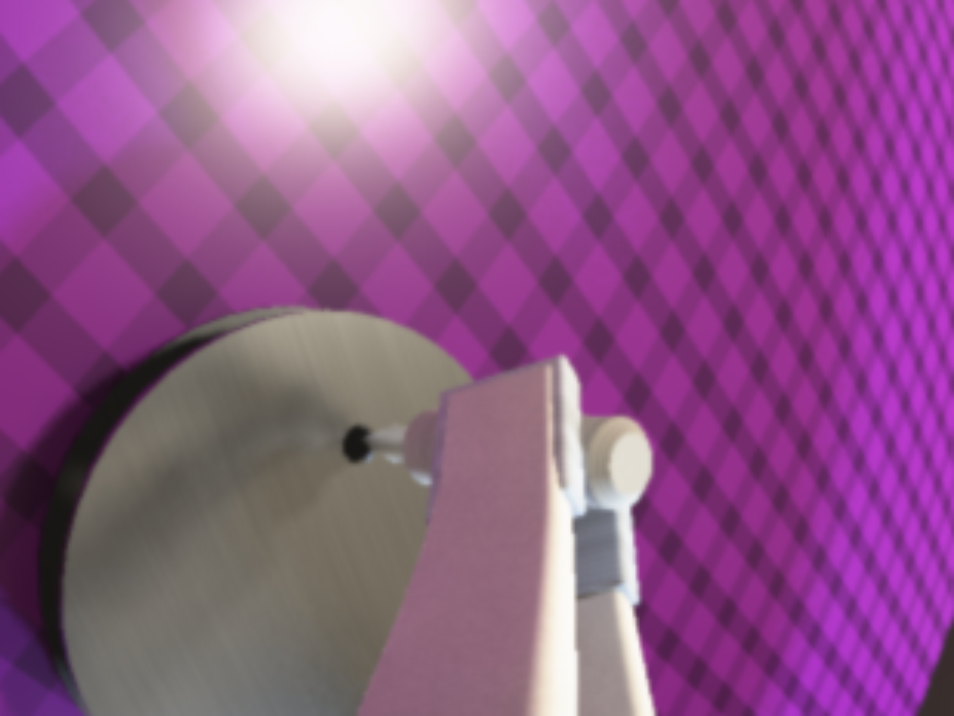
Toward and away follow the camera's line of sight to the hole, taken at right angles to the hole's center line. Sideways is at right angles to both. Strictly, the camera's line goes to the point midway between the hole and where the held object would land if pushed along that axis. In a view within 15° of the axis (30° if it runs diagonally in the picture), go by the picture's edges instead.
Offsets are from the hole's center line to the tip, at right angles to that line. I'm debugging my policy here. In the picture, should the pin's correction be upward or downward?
Downward
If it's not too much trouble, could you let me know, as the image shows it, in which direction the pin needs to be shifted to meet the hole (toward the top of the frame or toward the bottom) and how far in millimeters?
Toward the bottom of the frame, 1.2 mm
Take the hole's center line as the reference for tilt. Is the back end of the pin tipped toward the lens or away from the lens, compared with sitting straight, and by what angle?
Toward the lens, 4°
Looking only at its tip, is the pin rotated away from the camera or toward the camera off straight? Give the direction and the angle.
Away from the camera, 4°
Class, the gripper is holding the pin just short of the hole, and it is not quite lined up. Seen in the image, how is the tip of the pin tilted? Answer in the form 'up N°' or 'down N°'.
down 5°
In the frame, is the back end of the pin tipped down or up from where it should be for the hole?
up
